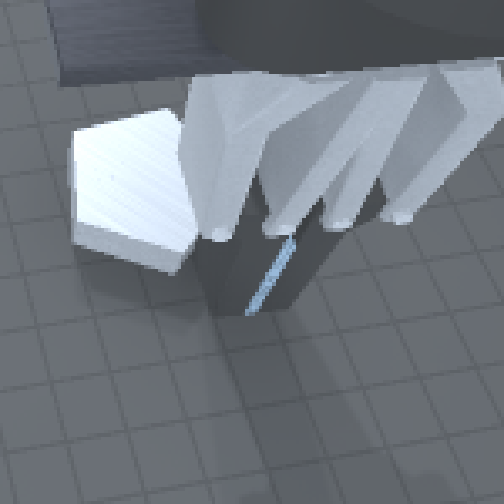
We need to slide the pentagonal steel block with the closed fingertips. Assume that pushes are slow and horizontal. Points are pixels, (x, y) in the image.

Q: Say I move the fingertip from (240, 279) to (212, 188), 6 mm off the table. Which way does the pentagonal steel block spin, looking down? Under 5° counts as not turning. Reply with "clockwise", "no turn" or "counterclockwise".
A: counterclockwise
